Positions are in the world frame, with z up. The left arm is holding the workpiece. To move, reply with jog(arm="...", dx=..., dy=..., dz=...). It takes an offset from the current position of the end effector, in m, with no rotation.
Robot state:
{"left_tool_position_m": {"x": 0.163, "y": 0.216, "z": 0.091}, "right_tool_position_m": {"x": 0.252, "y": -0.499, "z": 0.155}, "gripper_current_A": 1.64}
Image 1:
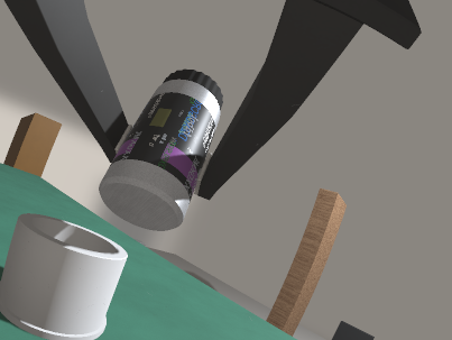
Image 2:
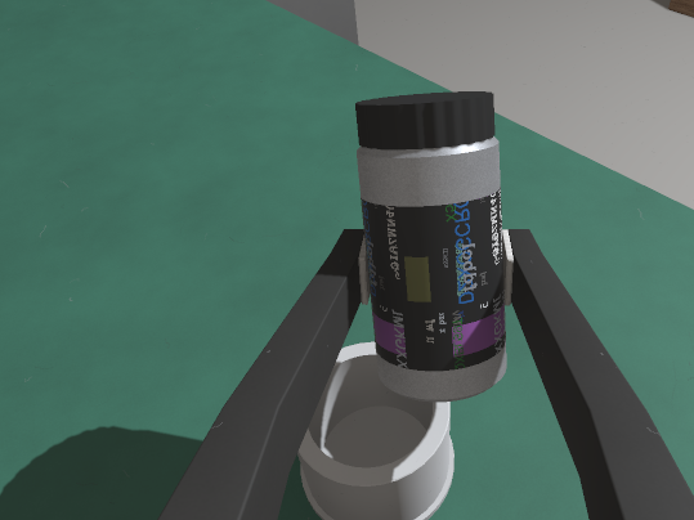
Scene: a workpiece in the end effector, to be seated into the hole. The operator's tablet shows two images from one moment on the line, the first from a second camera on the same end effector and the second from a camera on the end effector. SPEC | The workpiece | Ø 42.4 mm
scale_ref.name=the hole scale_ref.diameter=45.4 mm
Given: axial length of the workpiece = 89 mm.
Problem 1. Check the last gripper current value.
1.64 A
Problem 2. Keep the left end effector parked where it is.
jog(arm="left", dx=0.000, dy=0.000, dz=0.000)
